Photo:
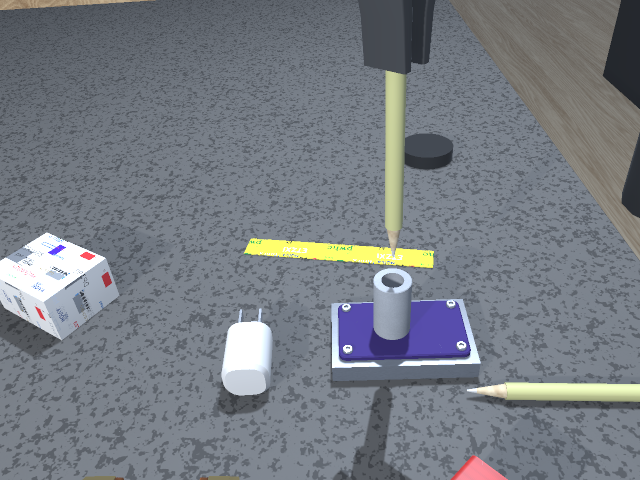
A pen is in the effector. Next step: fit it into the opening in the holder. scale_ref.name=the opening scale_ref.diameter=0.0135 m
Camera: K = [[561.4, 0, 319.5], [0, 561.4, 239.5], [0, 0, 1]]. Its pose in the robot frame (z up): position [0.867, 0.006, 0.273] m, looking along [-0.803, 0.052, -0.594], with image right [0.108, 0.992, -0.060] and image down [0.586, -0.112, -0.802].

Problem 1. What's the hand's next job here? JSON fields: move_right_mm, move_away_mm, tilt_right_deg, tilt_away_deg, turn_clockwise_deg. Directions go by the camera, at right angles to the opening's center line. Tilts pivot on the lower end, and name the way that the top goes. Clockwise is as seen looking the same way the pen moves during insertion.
{"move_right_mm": 0.0, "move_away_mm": -0.9, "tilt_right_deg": 0, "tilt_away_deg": 0, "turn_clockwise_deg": 0}
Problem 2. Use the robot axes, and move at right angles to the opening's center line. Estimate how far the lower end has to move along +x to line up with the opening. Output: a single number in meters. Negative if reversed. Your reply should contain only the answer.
0.0009
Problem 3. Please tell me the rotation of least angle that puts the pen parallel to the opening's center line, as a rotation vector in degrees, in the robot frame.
[0, 0, 0]
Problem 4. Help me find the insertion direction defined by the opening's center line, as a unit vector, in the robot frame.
[0.00, 0.00, -1.00]
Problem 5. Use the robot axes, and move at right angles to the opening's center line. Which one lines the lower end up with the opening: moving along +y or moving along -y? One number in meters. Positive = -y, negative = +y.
0.0002
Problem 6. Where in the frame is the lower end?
(393, 256)
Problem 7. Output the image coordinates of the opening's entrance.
(392, 280)
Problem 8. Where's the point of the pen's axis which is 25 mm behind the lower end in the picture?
(393, 221)
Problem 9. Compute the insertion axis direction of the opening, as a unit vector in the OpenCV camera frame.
[0.06, 0.80, 0.59]
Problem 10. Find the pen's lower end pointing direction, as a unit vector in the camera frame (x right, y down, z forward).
[0.07, 0.80, 0.59]
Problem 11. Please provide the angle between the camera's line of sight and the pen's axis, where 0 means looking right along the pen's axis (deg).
52
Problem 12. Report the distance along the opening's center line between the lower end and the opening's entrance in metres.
0.0168 m
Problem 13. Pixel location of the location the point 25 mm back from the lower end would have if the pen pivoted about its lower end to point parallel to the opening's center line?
(394, 221)
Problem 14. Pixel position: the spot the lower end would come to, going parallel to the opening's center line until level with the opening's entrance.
(392, 279)
